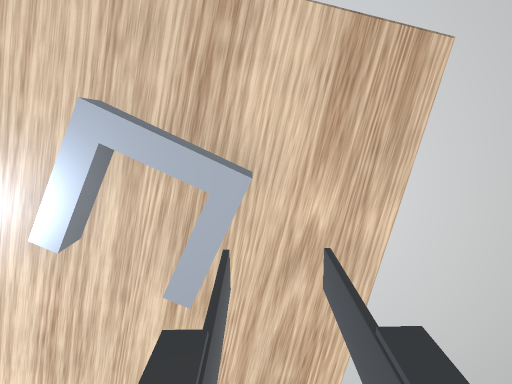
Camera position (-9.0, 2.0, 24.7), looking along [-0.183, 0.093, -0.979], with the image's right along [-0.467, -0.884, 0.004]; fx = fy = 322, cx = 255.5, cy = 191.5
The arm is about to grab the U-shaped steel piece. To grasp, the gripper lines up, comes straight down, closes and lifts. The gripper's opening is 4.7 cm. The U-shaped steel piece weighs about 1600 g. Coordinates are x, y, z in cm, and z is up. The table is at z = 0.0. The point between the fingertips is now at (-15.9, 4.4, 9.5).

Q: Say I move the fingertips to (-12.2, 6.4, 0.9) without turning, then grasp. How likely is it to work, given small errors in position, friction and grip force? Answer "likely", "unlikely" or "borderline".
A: borderline

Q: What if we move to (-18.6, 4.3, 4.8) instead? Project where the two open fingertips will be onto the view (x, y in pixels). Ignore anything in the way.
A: (256, 270) and (326, 269)

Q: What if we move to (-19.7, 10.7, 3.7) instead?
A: (184, 315) and (249, 314)

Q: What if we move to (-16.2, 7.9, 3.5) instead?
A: (194, 257) and (262, 256)

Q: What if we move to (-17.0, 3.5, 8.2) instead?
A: (255, 268) and (341, 266)
